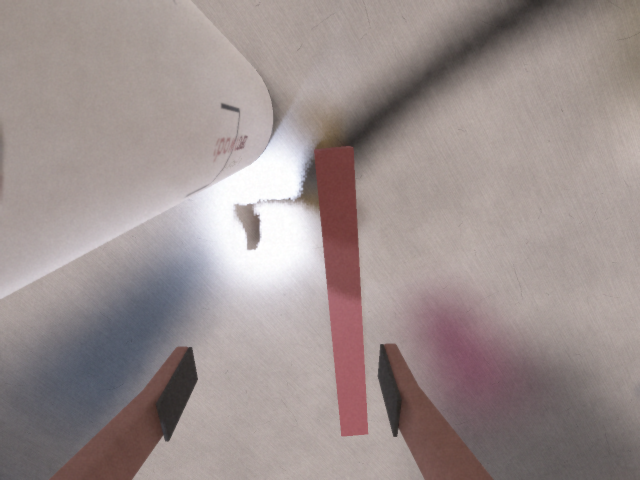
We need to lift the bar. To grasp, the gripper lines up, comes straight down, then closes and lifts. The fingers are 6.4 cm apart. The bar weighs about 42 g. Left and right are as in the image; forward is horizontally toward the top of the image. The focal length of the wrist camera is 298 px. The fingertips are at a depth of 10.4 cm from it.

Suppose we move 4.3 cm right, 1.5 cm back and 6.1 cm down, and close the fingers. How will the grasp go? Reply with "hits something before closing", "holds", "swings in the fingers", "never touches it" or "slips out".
holds

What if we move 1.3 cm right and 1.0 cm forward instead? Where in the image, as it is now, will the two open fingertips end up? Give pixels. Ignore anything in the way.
[229, 338] and [417, 335]

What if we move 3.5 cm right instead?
[296, 361] and [477, 358]
